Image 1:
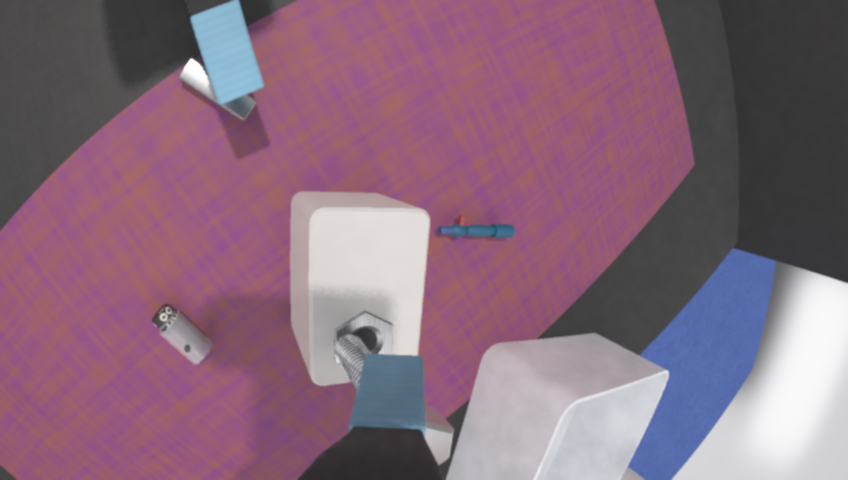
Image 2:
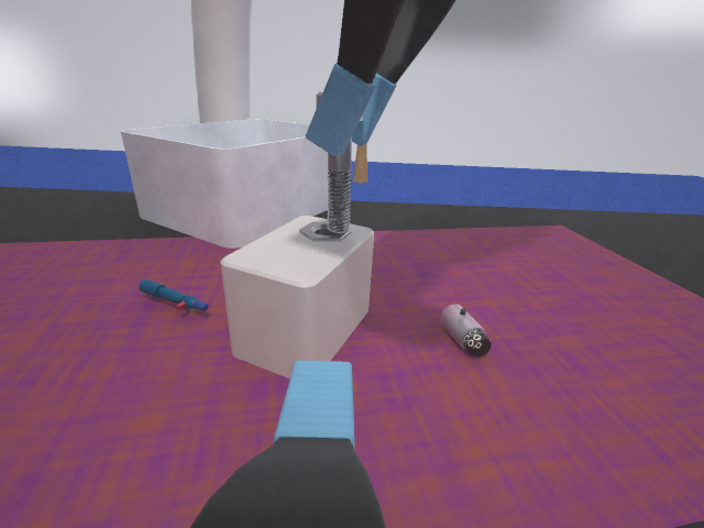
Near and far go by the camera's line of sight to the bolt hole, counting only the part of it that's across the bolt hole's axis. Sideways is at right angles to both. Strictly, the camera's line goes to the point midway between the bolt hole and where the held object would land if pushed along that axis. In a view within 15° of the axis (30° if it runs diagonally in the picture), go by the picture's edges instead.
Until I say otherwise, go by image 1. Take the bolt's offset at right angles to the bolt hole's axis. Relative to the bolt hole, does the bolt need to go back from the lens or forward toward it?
Back from the lens, 4.4 mm.
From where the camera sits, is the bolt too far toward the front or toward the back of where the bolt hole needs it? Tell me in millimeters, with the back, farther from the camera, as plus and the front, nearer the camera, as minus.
-4.4 mm
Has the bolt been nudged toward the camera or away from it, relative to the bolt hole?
Toward it
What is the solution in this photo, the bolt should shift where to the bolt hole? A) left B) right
B
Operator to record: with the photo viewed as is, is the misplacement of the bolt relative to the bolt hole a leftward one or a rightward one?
Leftward
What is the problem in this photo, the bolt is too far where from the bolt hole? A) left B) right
A
